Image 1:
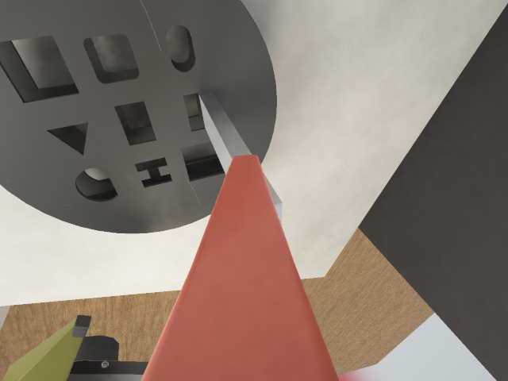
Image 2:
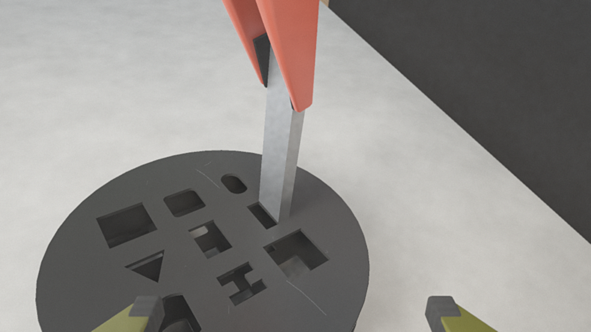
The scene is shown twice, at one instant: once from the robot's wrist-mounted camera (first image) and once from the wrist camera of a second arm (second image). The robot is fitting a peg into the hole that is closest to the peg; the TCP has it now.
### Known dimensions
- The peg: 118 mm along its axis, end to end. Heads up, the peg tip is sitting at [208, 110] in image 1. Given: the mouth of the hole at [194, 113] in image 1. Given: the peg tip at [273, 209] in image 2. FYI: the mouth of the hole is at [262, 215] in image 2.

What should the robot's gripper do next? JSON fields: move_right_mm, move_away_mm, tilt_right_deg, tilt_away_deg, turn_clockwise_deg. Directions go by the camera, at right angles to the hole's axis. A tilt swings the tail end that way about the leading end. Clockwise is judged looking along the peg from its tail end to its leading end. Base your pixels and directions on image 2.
{"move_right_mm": -7.5, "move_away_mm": -6.0, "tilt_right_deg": -1, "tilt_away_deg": 2, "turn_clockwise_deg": 0}
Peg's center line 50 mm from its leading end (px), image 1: [225, 143]
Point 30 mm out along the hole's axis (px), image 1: [202, 130]
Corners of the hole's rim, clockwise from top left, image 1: [183, 95], [198, 92], [205, 128], [191, 131]
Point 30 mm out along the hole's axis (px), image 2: [264, 182]
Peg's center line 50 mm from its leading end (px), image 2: [279, 153]
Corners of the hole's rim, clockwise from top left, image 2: [246, 206], [258, 201], [279, 223], [266, 229]
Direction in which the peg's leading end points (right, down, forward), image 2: [-0.11, 0.77, 0.63]
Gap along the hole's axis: 1 mm
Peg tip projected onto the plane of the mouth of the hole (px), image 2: [273, 209]
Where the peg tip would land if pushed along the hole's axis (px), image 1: [208, 109]
